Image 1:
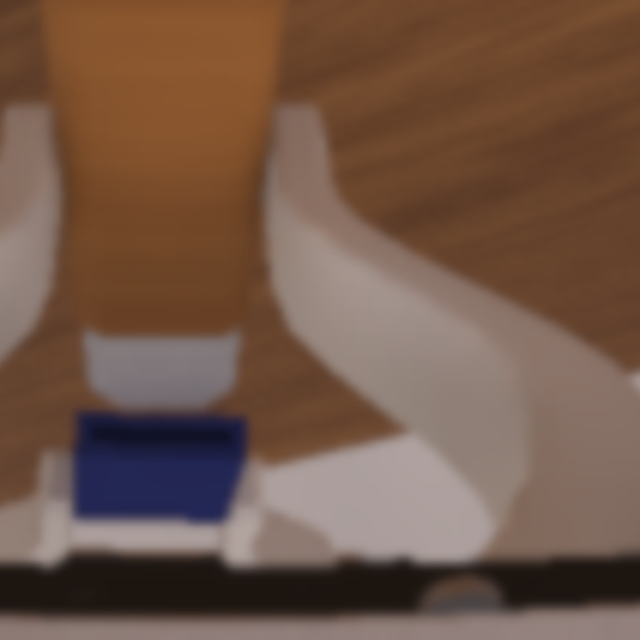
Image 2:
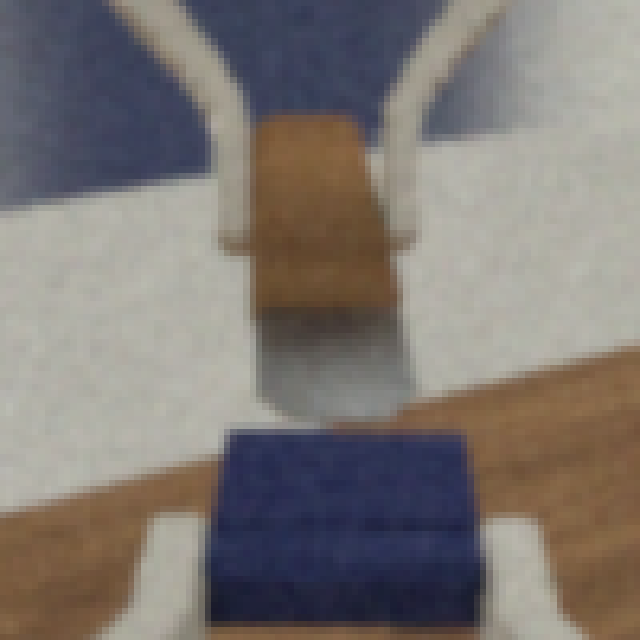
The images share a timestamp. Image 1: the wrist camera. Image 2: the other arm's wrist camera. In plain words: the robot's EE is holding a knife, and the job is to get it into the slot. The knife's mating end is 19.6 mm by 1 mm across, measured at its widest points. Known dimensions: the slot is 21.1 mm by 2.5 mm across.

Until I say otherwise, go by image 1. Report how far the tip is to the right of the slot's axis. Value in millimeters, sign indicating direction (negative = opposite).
-0.6

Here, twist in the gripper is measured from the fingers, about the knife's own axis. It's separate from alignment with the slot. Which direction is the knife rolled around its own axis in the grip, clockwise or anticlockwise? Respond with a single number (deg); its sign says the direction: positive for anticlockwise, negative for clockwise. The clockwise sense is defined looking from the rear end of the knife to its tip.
0

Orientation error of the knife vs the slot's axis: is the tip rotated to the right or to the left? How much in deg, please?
Right, 3°

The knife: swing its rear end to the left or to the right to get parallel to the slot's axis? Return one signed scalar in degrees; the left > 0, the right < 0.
-3

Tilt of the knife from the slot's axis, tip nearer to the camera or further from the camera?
Further

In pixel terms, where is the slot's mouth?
(161, 435)

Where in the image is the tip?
(161, 405)

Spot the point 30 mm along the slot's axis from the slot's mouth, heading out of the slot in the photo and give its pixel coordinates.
(175, 346)

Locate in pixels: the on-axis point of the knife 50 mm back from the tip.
(162, 238)

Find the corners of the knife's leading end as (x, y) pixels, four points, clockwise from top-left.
(121, 403), (201, 404), (201, 407), (121, 407)

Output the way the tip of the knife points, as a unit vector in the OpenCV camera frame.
[-0.01, 0.50, 0.87]

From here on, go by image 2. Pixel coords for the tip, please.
(340, 420)

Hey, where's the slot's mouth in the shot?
(345, 461)

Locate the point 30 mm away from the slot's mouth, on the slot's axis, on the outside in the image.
(347, 361)

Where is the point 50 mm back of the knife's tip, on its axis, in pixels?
(322, 271)

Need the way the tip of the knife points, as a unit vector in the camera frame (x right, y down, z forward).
[0.06, 0.51, -0.86]

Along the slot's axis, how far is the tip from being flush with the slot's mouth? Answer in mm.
11.1 mm

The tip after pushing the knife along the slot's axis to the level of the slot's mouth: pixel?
(339, 461)

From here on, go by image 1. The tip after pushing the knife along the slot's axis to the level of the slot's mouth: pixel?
(156, 435)
